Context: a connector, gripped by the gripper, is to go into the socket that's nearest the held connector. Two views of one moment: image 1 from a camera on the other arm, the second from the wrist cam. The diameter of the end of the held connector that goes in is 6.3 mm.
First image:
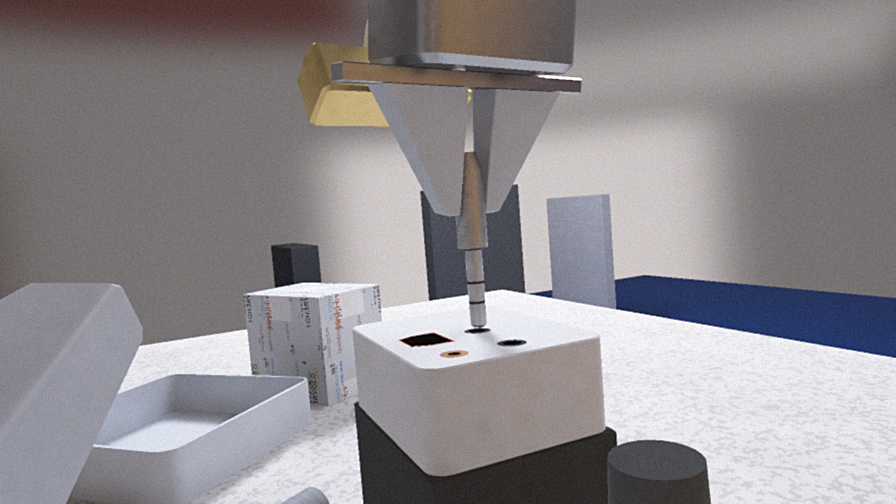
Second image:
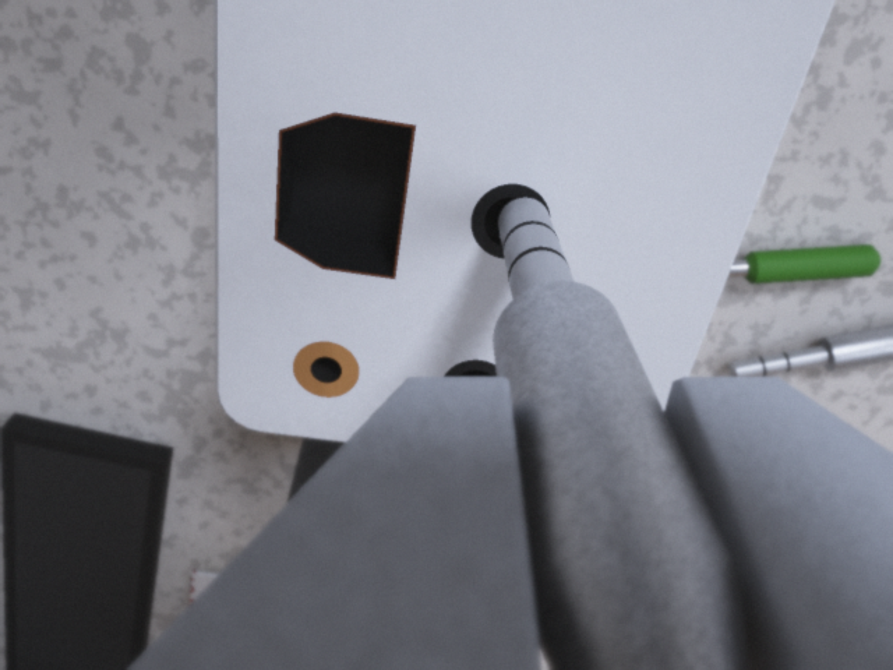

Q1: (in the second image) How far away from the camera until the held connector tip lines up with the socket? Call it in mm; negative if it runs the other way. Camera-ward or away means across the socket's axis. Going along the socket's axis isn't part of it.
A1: 0
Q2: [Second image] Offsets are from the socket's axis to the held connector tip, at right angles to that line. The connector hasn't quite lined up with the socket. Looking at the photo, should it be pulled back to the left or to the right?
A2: It should be pulled back to the left.
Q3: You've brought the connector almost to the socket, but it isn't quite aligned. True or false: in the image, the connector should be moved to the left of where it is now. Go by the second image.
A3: True
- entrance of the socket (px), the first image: (477, 330)
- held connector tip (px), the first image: (478, 326)
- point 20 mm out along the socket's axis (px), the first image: (473, 278)
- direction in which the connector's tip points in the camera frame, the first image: [0.08, 0.99, 0.06]
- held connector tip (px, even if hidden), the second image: (523, 219)
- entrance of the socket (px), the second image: (510, 222)
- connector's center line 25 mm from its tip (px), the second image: (549, 312)
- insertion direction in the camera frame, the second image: [0.00, -0.50, 0.87]
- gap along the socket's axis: 1 mm
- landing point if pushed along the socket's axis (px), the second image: (522, 216)
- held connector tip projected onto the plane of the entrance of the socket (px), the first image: (479, 329)
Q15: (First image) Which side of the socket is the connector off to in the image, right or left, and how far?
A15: Right, 1 mm
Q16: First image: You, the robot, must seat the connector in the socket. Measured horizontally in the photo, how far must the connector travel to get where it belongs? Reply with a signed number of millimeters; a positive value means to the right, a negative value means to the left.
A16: -1 mm
